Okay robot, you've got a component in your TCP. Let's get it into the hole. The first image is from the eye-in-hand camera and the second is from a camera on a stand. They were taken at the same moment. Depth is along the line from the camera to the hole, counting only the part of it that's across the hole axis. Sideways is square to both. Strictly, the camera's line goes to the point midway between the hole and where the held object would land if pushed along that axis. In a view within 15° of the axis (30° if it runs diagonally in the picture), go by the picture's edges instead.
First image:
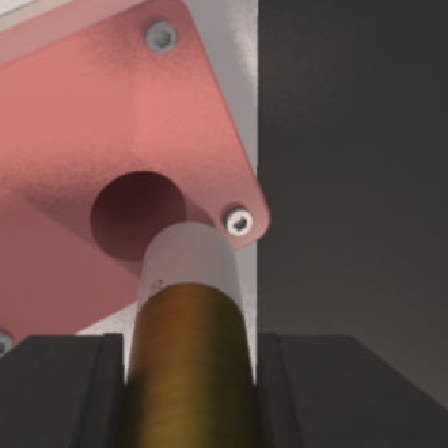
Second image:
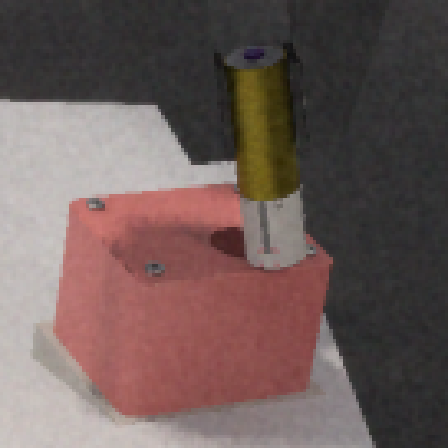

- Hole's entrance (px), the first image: (139, 216)
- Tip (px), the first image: (190, 263)
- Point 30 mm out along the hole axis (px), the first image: (189, 342)
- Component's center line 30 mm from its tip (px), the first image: (190, 405)
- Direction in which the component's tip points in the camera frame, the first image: [0.00, -0.20, 0.98]
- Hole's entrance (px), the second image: (240, 242)
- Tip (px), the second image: (277, 254)
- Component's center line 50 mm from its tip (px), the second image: (254, 56)
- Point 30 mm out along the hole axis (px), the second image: (260, 127)
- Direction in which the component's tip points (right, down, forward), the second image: [0.13, 0.90, 0.41]
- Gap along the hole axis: 1.8 mm
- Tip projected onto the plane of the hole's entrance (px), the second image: (275, 261)
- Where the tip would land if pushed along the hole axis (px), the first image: (187, 258)
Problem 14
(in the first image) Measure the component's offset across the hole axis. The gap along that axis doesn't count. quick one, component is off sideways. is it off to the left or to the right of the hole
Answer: to the right
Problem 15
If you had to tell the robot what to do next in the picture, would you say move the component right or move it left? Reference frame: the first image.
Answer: I'd say move it left.
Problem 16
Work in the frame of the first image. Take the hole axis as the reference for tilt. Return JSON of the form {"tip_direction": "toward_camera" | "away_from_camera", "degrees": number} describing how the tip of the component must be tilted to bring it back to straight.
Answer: {"tip_direction": "toward_camera", "degrees": 7.2}
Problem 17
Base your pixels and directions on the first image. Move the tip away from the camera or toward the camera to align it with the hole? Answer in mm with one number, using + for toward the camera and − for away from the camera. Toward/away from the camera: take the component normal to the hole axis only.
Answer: +10.2
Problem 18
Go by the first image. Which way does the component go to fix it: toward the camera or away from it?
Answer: Toward the camera, 10.2 mm.
